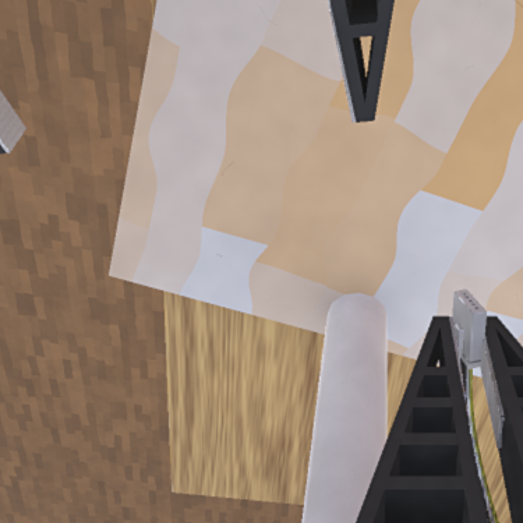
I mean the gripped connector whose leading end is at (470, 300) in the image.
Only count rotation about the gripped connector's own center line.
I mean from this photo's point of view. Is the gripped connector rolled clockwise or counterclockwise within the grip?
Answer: Counterclockwise
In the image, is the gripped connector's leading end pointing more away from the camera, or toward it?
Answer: Toward
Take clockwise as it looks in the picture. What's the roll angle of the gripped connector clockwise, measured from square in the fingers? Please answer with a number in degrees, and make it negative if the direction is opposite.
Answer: -20
